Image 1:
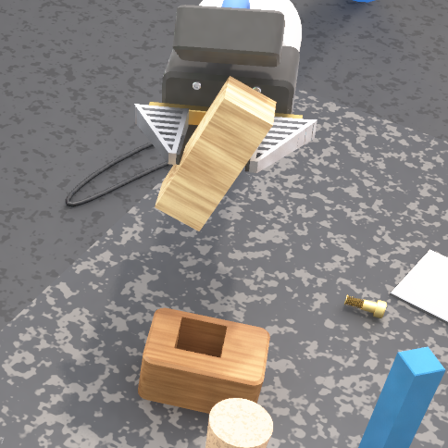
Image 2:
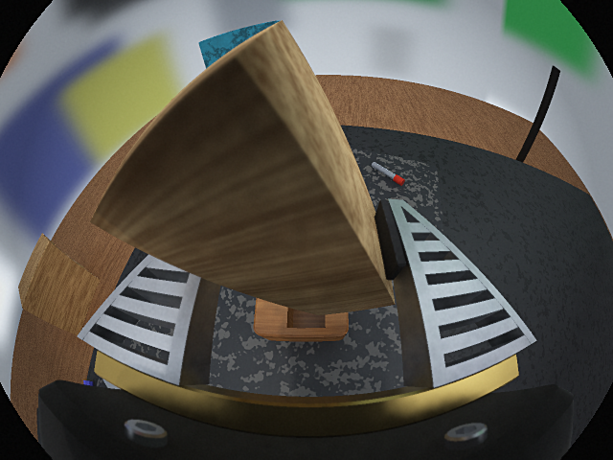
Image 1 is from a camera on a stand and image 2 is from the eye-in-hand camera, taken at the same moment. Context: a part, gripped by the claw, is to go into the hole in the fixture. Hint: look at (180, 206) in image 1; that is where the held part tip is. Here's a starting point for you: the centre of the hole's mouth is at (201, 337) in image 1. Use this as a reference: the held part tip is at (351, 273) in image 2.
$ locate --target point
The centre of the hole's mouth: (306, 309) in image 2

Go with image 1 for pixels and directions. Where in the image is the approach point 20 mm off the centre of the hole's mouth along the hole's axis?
(205, 314)

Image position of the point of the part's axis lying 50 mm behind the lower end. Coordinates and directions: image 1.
(224, 139)

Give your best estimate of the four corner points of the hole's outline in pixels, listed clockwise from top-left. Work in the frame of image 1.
(181, 316), (227, 326), (220, 358), (174, 348)

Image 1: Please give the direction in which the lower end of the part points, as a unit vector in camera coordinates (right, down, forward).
[-0.42, 0.65, 0.63]

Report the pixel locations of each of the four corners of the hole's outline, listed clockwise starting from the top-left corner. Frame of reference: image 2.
(288, 292), (324, 291), (325, 327), (286, 327)

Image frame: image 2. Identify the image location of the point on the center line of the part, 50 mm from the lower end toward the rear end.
(281, 202)

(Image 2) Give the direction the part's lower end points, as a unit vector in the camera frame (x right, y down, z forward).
[0.45, 0.44, 0.78]

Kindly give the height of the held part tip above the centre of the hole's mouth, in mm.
90.0 mm

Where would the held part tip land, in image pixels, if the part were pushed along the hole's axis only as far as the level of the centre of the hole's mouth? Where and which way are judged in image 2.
(340, 320)

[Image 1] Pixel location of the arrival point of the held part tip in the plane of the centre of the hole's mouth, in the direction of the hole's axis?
(162, 318)

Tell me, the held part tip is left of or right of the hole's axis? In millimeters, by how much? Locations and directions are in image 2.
Right, 26.6 mm

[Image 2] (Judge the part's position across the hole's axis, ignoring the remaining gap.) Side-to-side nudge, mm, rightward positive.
-26.6 mm

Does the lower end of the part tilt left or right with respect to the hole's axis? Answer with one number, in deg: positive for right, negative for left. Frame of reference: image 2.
+21

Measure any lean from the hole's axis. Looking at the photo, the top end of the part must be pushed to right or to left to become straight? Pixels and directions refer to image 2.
right

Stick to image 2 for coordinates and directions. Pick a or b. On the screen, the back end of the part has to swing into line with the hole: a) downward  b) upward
b

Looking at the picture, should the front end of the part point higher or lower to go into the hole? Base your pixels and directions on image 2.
lower

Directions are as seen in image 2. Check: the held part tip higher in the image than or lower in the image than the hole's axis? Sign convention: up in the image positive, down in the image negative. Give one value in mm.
-9.7

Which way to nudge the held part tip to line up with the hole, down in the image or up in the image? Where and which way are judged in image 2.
Up

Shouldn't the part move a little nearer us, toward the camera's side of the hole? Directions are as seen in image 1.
Yes
